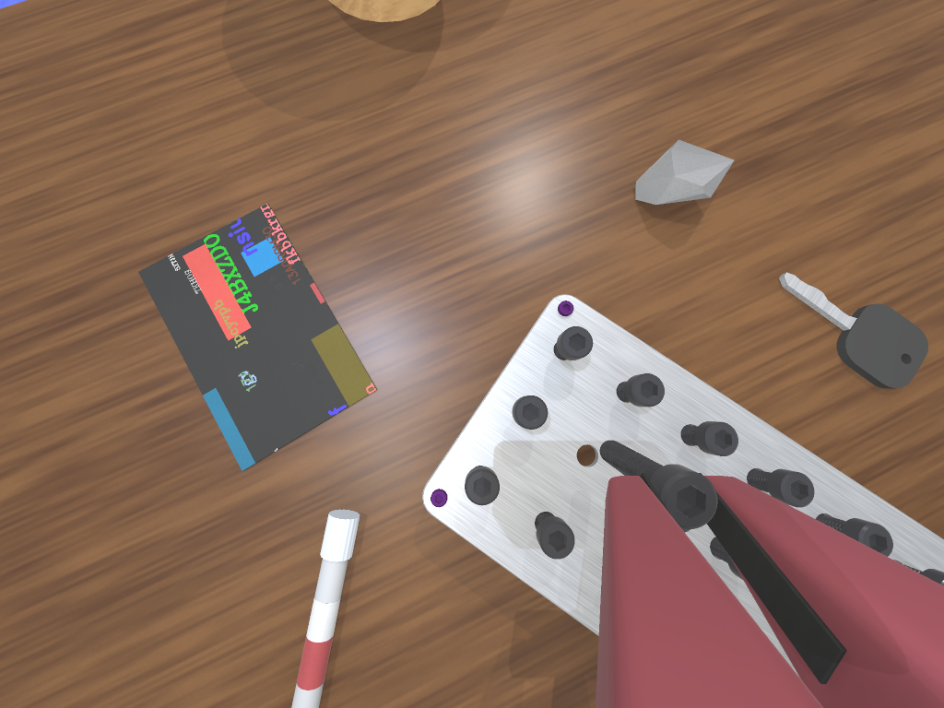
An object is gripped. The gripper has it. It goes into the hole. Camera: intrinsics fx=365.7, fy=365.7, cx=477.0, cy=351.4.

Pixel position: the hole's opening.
[587, 455]
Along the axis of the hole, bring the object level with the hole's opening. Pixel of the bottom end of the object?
[587, 443]
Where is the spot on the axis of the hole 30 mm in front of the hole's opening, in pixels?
[630, 473]
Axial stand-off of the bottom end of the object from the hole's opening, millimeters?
18.2 mm
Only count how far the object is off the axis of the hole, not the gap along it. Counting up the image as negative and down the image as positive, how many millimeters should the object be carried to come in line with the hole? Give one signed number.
+3.4 mm
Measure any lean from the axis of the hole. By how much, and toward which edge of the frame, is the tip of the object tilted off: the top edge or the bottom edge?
6° toward the top edge
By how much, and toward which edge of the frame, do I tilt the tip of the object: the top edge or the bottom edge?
6° toward the bottom edge
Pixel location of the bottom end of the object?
[610, 451]
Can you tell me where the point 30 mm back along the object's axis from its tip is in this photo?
[672, 489]
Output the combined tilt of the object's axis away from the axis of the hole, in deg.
6 degrees
